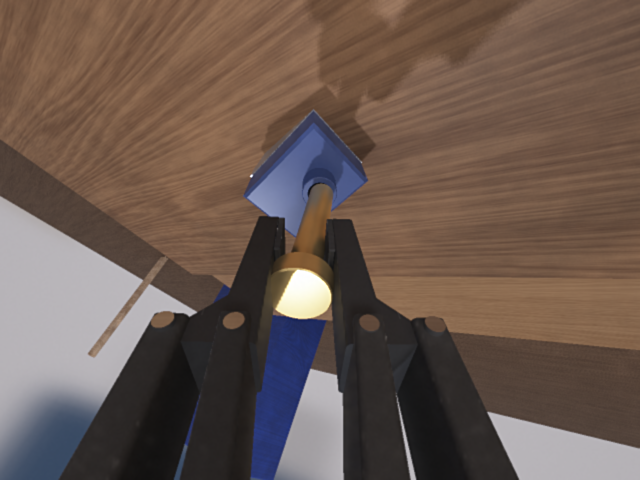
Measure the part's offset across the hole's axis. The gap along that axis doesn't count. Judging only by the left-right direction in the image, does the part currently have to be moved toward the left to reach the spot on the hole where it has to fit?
Yes
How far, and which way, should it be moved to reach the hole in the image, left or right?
1.1 mm left
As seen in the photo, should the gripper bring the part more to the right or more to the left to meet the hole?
It should bring it more to the left.
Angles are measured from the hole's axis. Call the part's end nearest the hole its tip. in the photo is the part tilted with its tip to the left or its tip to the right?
right
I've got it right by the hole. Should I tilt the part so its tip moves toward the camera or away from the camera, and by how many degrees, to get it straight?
Tip toward the camera, 2°
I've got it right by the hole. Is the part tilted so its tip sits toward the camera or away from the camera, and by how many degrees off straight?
Tip away from the camera, 2°
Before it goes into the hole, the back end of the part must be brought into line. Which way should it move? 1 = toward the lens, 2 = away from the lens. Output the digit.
2
